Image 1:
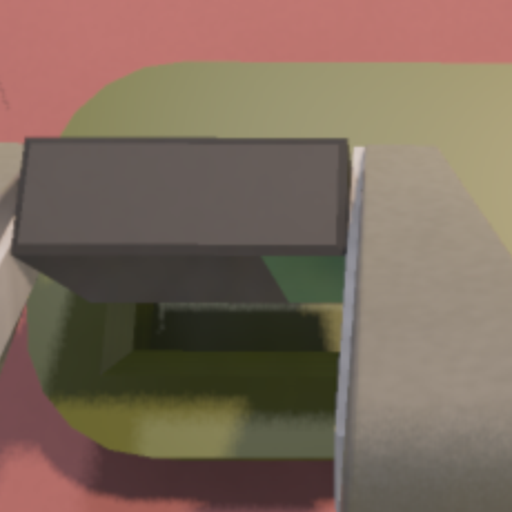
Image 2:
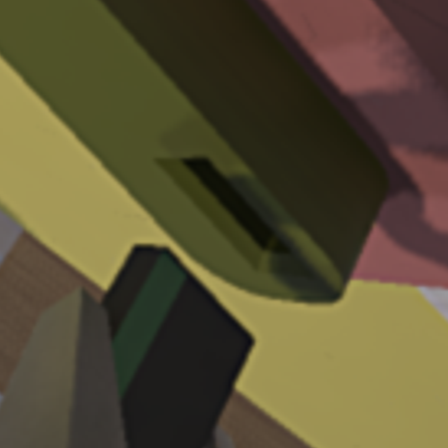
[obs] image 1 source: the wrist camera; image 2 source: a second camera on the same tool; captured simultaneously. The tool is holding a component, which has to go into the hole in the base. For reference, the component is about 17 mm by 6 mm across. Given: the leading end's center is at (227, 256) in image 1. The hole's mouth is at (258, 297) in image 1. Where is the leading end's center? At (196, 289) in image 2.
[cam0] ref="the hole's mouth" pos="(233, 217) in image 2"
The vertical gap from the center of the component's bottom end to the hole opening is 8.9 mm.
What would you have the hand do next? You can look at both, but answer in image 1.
Move the component 1.3 mm to the right and 1.5 mm toward the bottom of the picture. Then guide it straight in.
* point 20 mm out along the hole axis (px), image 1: (226, 252)
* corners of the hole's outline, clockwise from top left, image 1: (136, 246), (384, 247), (384, 349), (127, 348)
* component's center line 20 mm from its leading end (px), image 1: (181, 194)
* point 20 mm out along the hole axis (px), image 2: (150, 373)
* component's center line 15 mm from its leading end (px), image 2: (131, 413)
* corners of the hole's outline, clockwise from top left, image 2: (169, 167), (206, 167), (297, 267), (257, 264)
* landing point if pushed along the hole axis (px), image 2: (231, 223)
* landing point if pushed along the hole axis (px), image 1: (241, 275)
